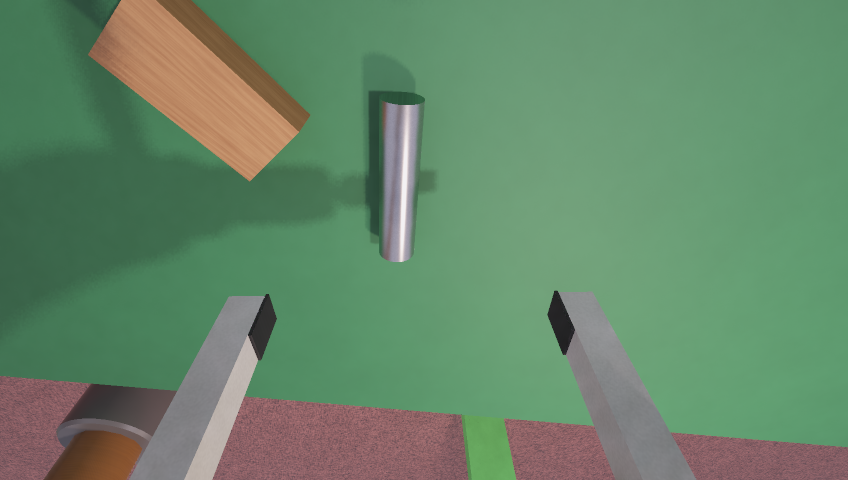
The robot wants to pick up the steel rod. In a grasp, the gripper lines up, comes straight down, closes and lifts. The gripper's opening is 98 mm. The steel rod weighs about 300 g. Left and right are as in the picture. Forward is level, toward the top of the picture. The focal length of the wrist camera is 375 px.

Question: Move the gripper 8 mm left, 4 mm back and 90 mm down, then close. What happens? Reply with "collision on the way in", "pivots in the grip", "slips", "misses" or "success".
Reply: slips
